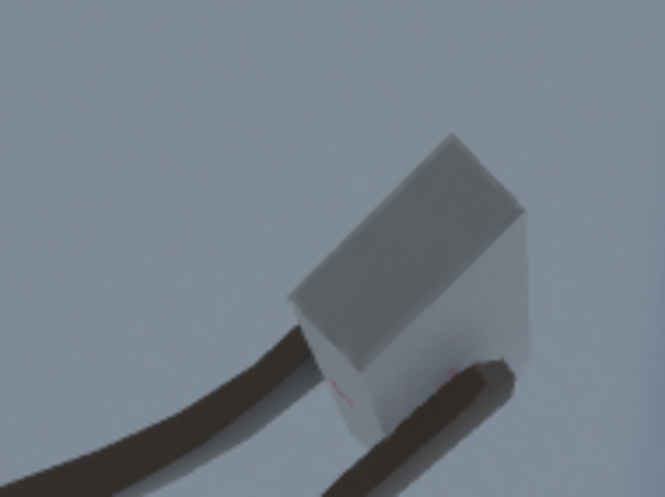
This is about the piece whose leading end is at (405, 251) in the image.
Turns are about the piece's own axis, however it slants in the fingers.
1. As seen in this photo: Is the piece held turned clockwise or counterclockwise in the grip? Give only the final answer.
Counterclockwise
